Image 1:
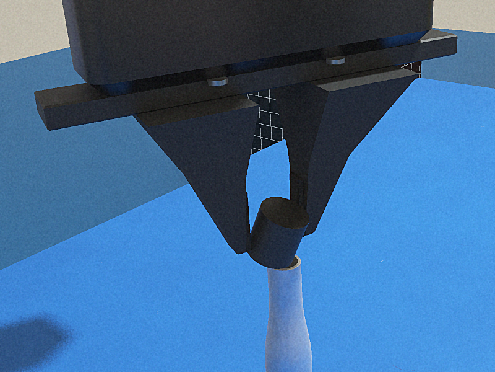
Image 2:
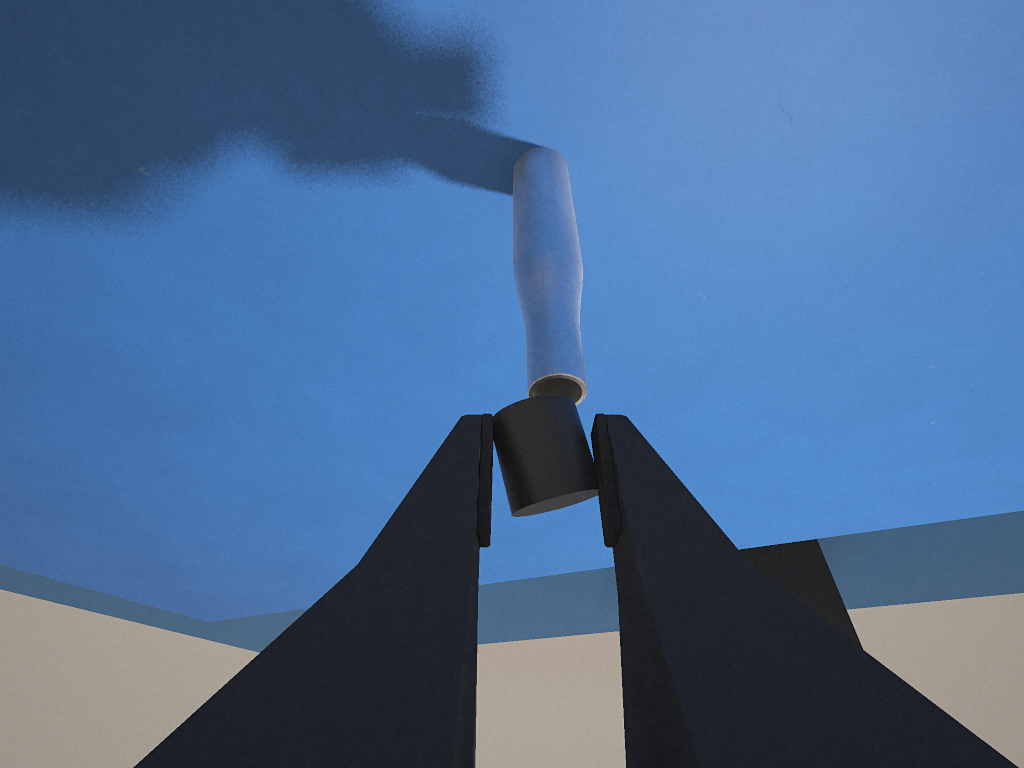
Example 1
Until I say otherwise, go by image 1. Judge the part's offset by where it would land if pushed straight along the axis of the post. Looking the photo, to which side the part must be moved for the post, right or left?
Right
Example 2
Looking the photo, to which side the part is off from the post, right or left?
Left
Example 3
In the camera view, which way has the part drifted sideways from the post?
To the left
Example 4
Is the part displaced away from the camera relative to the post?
No
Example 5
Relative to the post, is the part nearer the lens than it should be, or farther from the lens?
Nearer
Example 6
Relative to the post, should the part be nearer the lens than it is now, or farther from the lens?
Farther
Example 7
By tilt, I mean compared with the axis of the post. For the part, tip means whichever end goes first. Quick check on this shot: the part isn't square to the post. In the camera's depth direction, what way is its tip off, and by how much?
Away from the camera, 9.4°
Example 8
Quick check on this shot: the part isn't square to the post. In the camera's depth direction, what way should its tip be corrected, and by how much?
Toward the camera, 9.4°
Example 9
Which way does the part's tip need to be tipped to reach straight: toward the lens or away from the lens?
Toward the lens, by 9.4°.
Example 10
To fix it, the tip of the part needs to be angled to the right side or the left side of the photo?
It needs to be angled to the right side.
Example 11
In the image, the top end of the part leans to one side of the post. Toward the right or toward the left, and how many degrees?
Toward the right, 19.7°
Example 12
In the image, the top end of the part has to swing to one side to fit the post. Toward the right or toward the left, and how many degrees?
Toward the left, 19.7°
